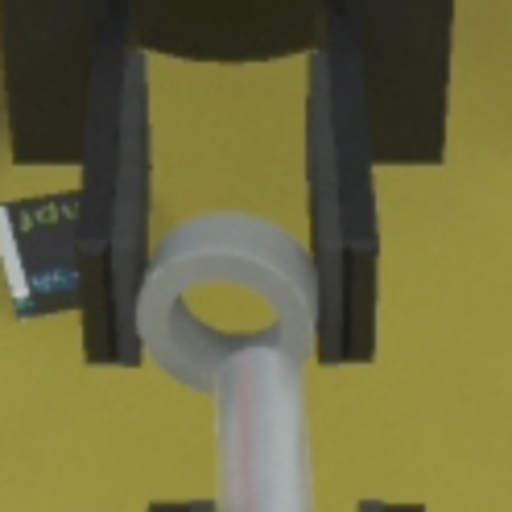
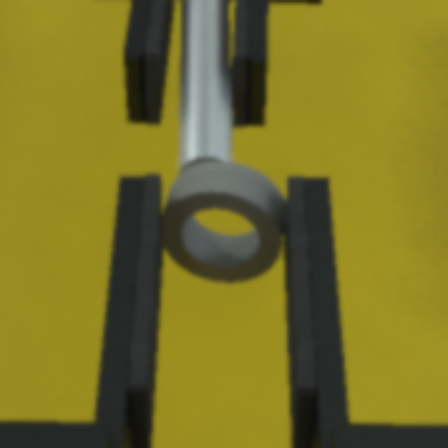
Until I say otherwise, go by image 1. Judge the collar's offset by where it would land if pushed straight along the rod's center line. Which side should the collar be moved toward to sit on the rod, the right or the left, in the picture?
right
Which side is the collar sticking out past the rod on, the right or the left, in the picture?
left
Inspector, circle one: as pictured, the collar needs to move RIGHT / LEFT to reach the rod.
Right
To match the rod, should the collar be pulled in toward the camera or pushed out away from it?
Pushed out
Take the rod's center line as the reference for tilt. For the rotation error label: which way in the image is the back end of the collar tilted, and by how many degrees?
Right, 9°
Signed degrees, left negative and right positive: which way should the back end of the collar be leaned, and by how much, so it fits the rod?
-9°
